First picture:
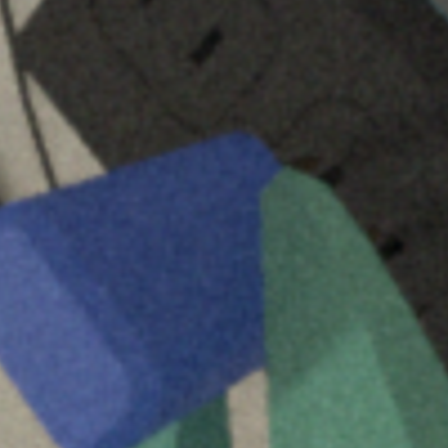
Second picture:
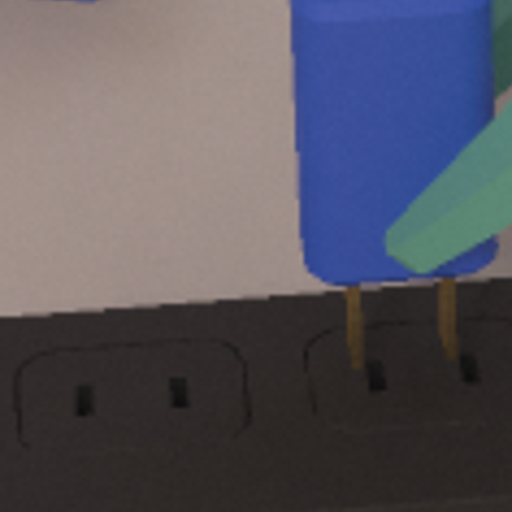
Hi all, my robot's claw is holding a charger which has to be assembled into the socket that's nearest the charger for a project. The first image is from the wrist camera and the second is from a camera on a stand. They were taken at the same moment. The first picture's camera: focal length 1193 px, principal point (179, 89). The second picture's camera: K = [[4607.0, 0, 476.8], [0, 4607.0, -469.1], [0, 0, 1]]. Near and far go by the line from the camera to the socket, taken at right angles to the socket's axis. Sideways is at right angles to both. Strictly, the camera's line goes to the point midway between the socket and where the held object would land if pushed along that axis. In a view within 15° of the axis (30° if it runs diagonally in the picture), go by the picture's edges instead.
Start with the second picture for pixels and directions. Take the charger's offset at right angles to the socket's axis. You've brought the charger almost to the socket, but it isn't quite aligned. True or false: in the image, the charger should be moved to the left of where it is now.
False

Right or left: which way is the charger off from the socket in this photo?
It's off to the left.

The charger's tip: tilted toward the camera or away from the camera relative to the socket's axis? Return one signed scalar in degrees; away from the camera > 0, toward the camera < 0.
0

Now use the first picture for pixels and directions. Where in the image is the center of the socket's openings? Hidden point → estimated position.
(353, 219)

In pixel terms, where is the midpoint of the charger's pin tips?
(333, 206)

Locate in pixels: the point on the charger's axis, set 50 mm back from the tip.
(98, 313)

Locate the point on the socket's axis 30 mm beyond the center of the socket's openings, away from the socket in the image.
(235, 278)

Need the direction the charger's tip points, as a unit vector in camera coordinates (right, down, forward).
[0.59, -0.14, 0.80]

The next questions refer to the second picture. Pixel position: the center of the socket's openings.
(422, 372)

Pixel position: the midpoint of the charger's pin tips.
(402, 352)

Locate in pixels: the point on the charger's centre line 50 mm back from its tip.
(391, 30)

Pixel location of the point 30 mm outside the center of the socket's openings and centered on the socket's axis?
(418, 182)

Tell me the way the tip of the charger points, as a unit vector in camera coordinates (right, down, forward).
[0.02, 0.91, 0.41]

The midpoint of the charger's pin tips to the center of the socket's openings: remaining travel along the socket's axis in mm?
3.0 mm

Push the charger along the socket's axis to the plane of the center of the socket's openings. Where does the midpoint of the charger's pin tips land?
(402, 371)

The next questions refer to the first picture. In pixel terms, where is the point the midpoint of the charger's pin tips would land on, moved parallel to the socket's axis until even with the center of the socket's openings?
(344, 201)
